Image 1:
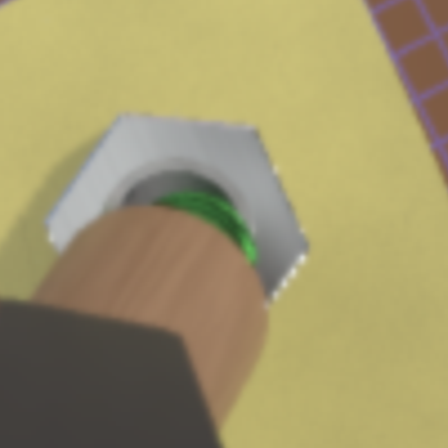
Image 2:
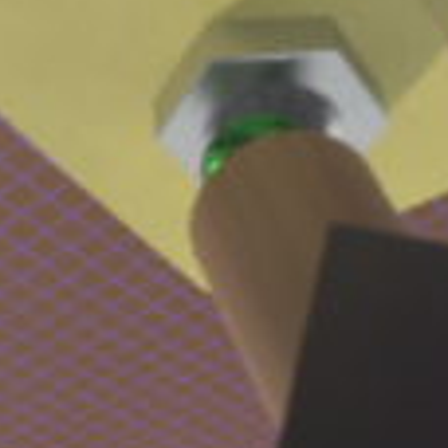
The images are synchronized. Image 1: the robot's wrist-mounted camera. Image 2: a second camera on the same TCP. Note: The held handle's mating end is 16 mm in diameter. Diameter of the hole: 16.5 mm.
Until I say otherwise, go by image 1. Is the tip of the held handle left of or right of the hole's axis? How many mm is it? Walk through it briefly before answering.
Tip at [194, 249], hole at [175, 236]
Gap along the axis ≈ 5.9 mm
Pushed straight in, it lands at [197, 243]
Its miss has a component of 22.1 px right
Scale that way ≈ 8.05 px/mm
Offset = 22.1 / 8.05 = 2.7 mm
Final answer: Right, 2.7 mm
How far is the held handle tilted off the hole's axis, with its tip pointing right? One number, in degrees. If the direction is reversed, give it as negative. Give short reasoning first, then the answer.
Tip at [194, 249]
10 mm back along its center line: [171, 287]
If it were straight, that would be at [189, 260]
The difference has a component of 17.9 px left
At about 8.96 px/mm, that's 17.9 / 8.96 = 2.0 mm
Its tail end leans asin(2.0 / 10) = 12° that way, so its tip points right
Final answer: 12
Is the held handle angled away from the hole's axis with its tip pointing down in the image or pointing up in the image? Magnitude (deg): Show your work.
Tip at [194, 249]
10 mm back along its center line: [171, 287]
If it were straight, that would be at [189, 260]
The difference has a component of 28.7 px down in the image
At about 8.91 px/mm, that's 28.7 / 8.91 = 3.2 mm
Its tail end leans asin(3.2 / 10) = 19° that way, so its tip points up in the image
Final answer: Up, 19°
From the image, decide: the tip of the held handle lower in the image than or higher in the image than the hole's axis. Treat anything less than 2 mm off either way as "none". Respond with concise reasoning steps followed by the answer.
Tip at [194, 249], hole at [175, 236]
Gap along the axis ≈ 5.9 mm
Pushed straight in, it lands at [197, 243]
Its miss has a component of 6.8 px down in the image
Scale that way ≈ 8.03 px/mm
Offset = 6.8 / 8.03 = 0.8 mm
Final answer: none
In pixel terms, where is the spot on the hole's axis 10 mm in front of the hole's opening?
[169, 246]
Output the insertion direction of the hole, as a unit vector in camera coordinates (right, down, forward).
[0.17, -0.11, 0.98]
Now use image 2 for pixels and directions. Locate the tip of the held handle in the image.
[256, 163]
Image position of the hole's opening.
[272, 132]
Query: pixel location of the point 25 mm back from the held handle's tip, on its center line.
[309, 262]
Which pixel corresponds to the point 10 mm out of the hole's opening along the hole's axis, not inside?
[279, 187]
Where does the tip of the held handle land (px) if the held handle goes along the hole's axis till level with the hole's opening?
[252, 131]
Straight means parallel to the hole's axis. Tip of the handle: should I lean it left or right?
Right.
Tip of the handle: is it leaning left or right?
Left.
